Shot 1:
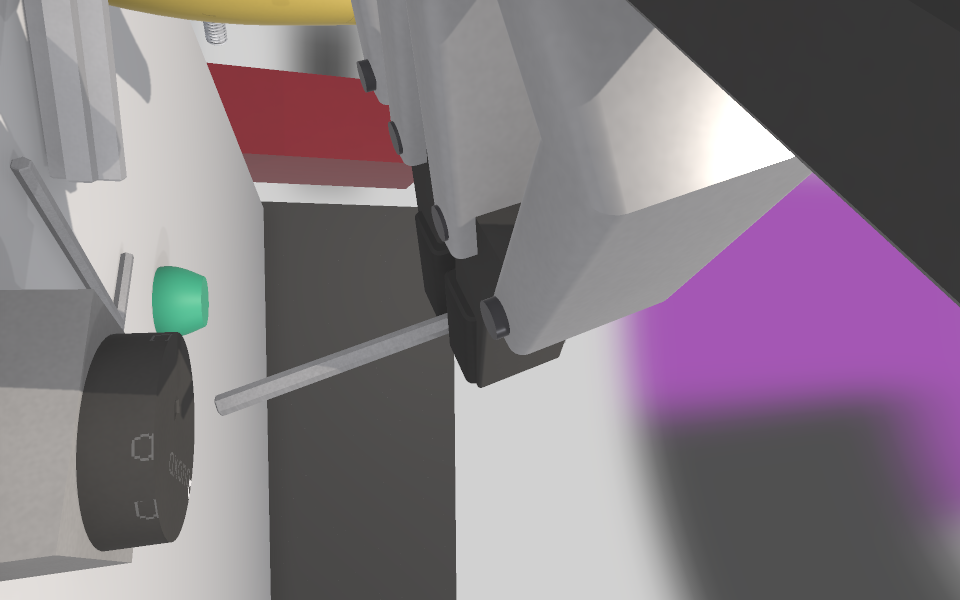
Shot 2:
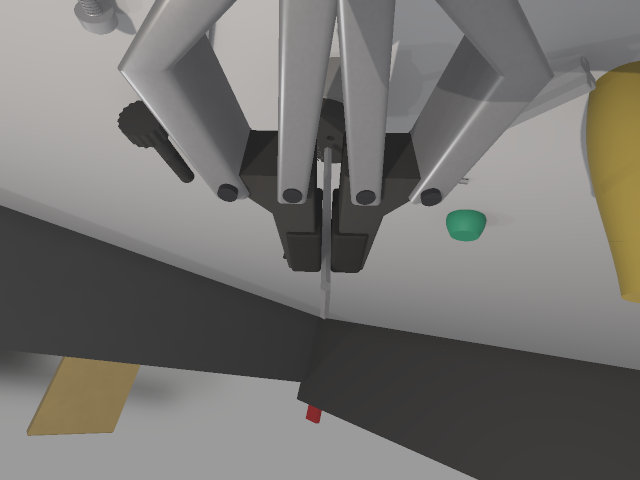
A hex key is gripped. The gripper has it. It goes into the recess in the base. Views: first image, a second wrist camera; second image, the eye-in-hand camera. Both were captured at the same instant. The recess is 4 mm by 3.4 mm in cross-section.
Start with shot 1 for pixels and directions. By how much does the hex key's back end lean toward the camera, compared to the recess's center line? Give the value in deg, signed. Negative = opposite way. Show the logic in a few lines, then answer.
If it were straight, the hex key would be seen about 83° from end-on
It's seen about 76° from end-on
Its back end leans 83 - 76 = 7° toward the camera, so its tip points away from the camera
Answer: 7
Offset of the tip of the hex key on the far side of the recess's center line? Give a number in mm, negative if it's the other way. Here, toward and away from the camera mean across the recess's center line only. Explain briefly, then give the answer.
Shot 1: tip at (218, 406), recess at (176, 409)
Shot 2: tip at (327, 150), recess at (330, 139)
Let g be the gap along the axis, d the offset away from shot 1's camera, and s the offset downward in shot 1
s ≈ 0.0 mm
In shot 1 it looks 6.1 mm out along the axis: 0.98 g + 0.18 d = 6.1
In shot 2 it looks 0.0 mm across the axis (right is positive): 0.6 d - 0.8 s = 0.0
Solving: g = 6.2 mm, d = 0.0 mm
Answer: 0.0
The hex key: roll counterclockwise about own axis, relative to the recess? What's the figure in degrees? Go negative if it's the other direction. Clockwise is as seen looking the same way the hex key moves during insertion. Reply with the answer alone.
-12
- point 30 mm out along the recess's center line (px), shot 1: (361, 396)
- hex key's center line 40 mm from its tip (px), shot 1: (440, 325)
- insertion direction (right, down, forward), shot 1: [-0.95, 0.02, -0.31]
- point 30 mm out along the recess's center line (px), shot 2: (315, 196)
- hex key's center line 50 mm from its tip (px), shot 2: (326, 242)
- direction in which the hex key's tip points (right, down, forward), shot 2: [0.03, -0.83, 0.56]
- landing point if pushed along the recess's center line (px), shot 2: (330, 139)
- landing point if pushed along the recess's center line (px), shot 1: (176, 409)
